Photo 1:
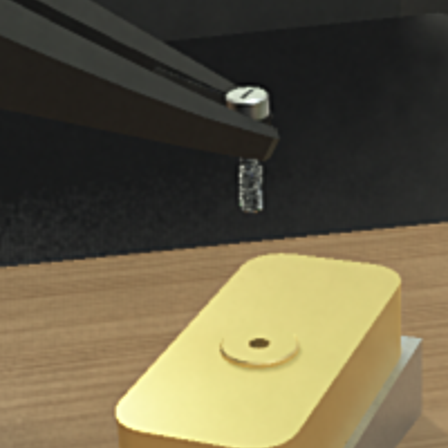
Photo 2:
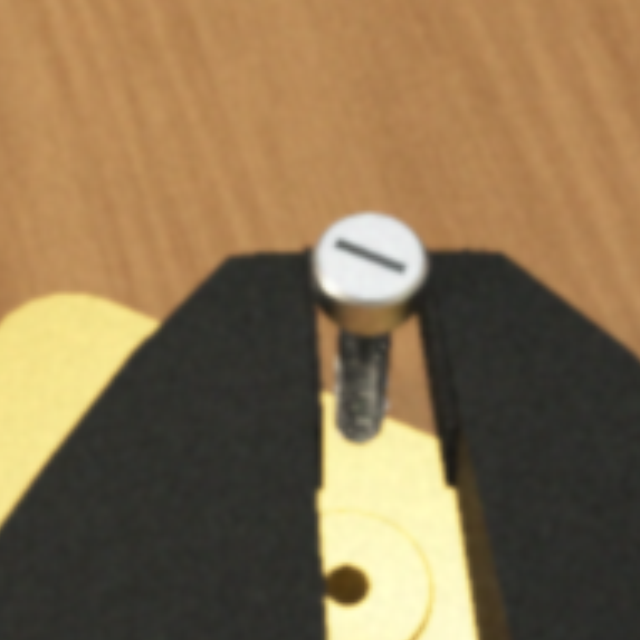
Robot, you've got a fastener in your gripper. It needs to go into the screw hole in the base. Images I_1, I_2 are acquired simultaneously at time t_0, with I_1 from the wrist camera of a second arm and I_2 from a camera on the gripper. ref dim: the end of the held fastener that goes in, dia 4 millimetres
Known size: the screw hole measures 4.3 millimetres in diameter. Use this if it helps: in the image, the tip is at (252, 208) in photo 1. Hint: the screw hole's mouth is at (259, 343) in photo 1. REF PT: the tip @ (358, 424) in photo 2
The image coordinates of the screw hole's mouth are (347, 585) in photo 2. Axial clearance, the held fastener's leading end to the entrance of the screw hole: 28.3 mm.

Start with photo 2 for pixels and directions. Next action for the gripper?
It's lined up and straight, so guide it straight in.
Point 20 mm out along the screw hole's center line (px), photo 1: (254, 249)
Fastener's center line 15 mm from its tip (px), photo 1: (248, 132)
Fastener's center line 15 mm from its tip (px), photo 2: (366, 315)
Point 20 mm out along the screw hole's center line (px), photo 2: (354, 476)
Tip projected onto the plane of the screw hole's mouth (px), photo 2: (346, 585)
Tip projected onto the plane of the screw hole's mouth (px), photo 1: (259, 343)
